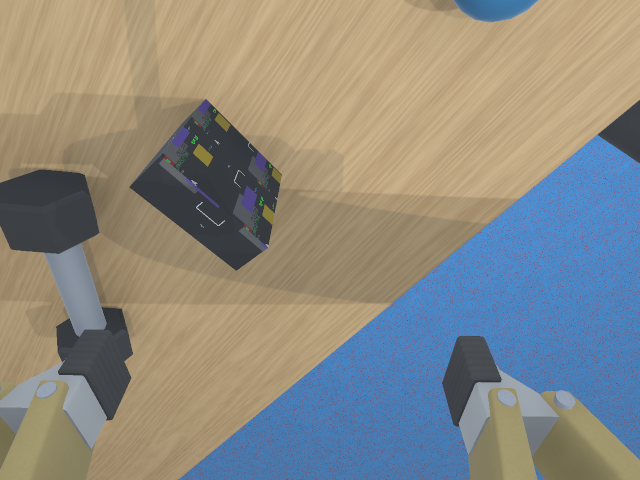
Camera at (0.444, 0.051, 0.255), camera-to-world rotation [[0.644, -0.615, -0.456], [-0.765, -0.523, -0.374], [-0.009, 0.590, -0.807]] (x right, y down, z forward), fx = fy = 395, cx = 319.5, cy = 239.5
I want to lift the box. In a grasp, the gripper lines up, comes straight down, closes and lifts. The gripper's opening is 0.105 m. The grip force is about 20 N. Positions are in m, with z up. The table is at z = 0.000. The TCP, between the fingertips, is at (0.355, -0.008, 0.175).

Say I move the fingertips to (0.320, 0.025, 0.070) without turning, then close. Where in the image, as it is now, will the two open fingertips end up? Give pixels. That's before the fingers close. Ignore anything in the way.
(116, 202) and (308, 205)

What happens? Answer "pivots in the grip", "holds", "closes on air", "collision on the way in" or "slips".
holds

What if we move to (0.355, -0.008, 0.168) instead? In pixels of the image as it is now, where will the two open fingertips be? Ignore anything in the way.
(130, 338) and (443, 344)

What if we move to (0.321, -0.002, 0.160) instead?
(86, 358) and (357, 363)
